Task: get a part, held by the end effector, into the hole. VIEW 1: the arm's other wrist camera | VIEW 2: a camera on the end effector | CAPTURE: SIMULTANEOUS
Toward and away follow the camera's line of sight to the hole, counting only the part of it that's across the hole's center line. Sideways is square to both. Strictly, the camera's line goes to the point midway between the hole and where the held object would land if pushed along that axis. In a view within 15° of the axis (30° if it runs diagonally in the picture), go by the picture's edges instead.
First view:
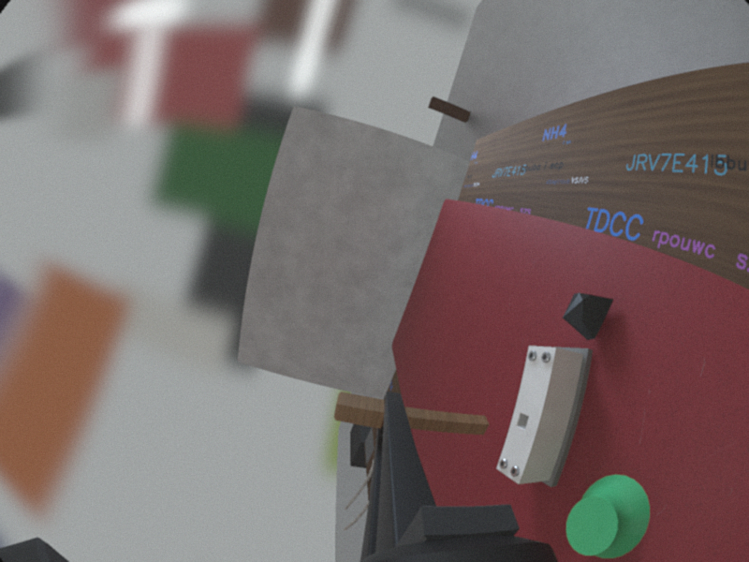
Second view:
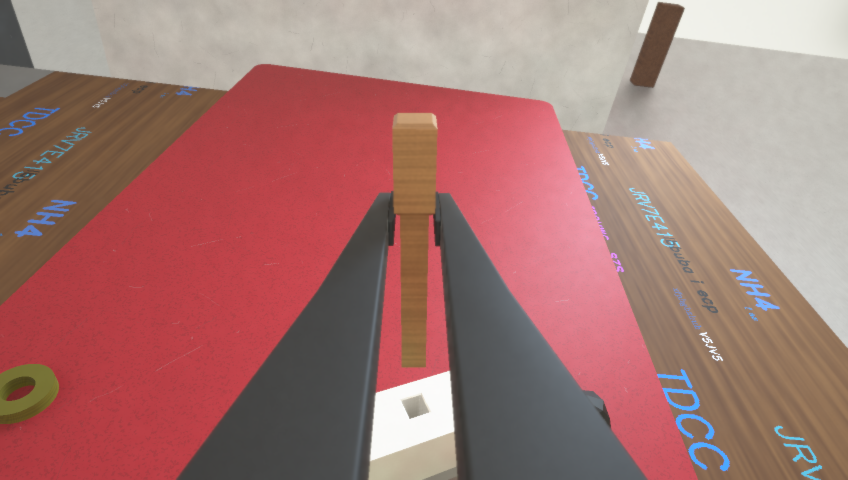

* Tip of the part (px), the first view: (484, 425)
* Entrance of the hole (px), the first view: (522, 421)
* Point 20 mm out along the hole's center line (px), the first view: (494, 419)
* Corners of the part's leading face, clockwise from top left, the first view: (485, 415), (489, 424), (483, 434), (480, 425)
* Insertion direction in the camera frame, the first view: [0.95, 0.26, 0.16]
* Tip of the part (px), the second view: (413, 359)
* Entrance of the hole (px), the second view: (415, 405)
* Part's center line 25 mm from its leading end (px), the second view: (414, 292)
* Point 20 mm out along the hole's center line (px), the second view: (422, 367)
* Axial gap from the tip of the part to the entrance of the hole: 25 mm
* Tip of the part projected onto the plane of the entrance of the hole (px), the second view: (406, 409)
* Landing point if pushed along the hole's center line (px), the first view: (520, 427)

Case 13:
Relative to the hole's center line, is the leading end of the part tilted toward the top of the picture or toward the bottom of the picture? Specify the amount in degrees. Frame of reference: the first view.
1° up

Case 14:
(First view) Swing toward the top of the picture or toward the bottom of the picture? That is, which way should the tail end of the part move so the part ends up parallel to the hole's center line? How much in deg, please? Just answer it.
1° up

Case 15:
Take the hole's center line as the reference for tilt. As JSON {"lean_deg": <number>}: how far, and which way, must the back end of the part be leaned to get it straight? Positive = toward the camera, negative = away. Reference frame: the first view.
{"lean_deg": 8}

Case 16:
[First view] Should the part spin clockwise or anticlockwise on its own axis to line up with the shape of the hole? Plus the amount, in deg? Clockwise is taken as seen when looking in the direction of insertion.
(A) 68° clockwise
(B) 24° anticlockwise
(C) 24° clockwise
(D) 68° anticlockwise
B

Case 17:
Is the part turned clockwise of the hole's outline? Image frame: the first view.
Yes.

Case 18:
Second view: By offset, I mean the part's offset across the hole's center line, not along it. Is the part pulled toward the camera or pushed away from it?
pulled
